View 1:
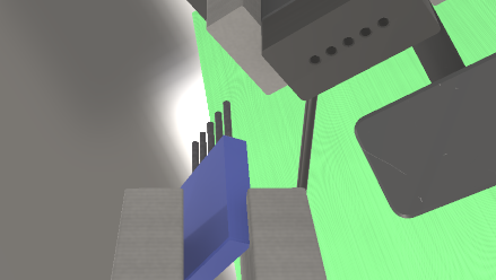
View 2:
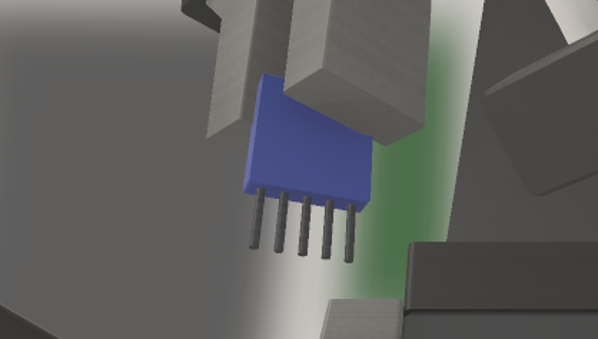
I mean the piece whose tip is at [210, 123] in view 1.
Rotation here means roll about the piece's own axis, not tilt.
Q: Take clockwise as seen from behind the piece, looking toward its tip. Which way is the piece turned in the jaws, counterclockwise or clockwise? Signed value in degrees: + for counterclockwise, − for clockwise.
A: -24
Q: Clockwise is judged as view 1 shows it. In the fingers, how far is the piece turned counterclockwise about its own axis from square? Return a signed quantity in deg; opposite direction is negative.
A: -24
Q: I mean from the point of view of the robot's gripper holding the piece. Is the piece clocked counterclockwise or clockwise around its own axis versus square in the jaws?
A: Clockwise
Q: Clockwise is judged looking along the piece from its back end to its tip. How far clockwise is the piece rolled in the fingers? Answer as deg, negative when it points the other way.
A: 24
